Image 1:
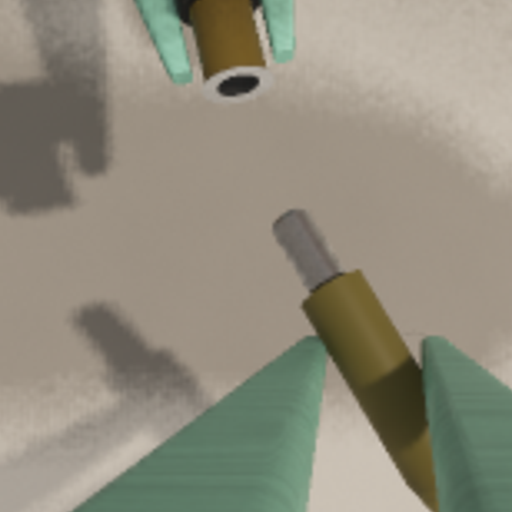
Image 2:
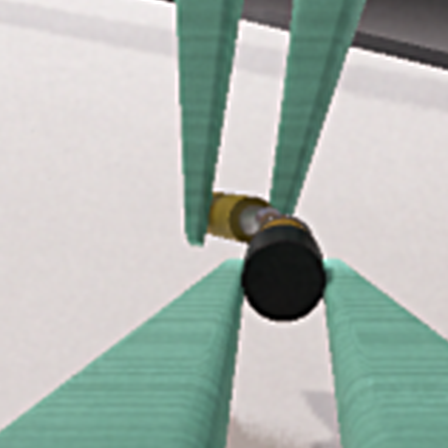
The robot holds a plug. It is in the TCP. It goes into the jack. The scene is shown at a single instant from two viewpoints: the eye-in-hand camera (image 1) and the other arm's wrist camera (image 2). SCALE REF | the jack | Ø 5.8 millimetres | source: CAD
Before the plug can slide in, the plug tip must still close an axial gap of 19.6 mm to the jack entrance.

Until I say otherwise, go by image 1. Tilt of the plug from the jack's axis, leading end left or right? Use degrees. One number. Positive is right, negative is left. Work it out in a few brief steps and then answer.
Leading end at [287, 215]
30 mm back along its center line: [409, 419]
If it were straight, that would be at [341, 442]
The difference has a component of 72.3 px right
At about 8.28 px/mm, that's 72.3 / 8.28 = 8.7 mm
Its rear end leans asin(8.7 / 30) = 17° that way, so its leading end points left
Final answer: -17
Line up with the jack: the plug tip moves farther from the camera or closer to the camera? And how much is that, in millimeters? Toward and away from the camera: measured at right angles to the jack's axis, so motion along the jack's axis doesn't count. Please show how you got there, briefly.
Leading end at [287, 215], jack at [238, 85]
Gap along the axis ≈ 19.6 mm
Pushed straight in, it lands at [254, 82]
Its miss has a component of 1.1 px farther from the camera
Scale that way ≈ 3.54 px/mm
Offset = 1.1 / 3.54 = 0.3 mm
Final answer: Closer, 0.3 mm
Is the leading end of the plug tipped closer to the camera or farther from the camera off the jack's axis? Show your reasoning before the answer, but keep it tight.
If it were straight, the plug would be seen about 68° from end-on
It's seen about 76° from end-on
Its rear end leans 76 - 68 = 8° farther from the camera, so its leading end points closer to the camera
Final answer: Closer
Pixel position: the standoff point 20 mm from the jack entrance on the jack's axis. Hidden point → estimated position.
[270, 221]
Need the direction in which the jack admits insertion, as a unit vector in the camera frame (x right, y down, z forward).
[-0.24, -0.89, 0.38]
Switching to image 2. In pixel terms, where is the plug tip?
[270, 223]
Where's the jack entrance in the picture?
[283, 245]
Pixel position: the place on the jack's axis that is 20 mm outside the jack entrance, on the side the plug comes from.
[283, 222]
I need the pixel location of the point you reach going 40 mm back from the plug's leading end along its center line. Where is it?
[213, 213]
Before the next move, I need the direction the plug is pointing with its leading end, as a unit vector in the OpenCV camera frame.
[0.29, 0.00, -0.96]
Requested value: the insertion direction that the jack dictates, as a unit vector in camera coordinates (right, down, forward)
[0.00, 0.13, -0.99]
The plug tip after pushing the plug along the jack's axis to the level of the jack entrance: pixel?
[269, 247]
